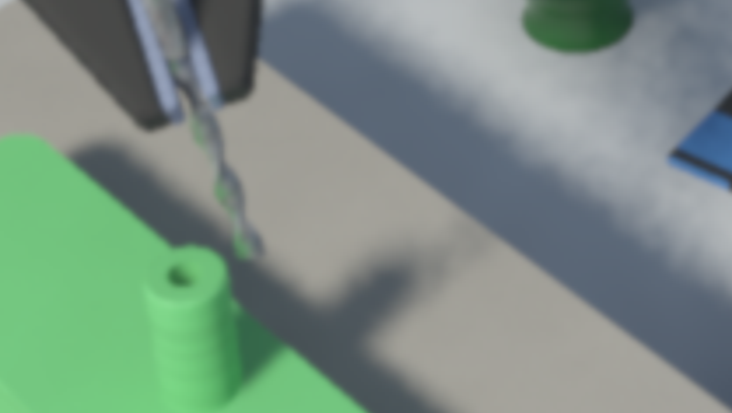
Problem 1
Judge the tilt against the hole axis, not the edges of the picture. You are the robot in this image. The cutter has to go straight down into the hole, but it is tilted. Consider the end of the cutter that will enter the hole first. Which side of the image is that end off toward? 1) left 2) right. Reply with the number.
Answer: 2
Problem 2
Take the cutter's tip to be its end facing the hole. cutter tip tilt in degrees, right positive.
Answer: 11
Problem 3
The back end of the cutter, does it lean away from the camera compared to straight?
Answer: Yes
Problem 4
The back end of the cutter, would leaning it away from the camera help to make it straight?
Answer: No
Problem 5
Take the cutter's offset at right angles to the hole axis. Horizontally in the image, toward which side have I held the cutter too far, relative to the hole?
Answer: The right.
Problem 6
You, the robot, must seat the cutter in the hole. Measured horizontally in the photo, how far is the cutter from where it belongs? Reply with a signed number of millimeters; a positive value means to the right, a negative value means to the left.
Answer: +9 mm
